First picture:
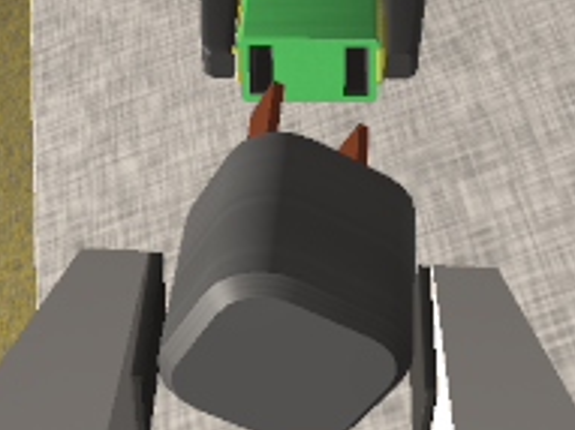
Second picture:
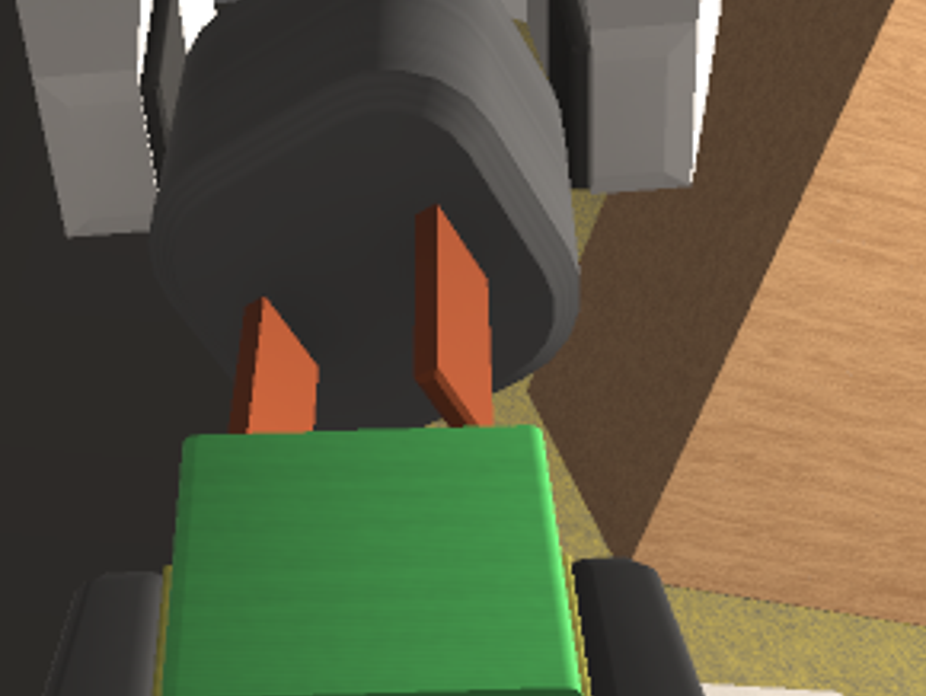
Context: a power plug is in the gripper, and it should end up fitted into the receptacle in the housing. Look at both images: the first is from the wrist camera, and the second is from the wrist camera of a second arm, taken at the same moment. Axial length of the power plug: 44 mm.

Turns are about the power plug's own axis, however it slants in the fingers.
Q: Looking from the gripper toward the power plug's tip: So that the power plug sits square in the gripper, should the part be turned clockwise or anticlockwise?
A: anticlockwise
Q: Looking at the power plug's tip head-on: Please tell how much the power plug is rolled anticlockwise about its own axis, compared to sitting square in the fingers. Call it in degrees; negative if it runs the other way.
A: 27
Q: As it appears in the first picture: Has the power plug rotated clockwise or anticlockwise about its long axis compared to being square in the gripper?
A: clockwise
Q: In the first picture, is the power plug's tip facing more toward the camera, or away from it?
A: away
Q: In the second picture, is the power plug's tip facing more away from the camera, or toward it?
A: toward
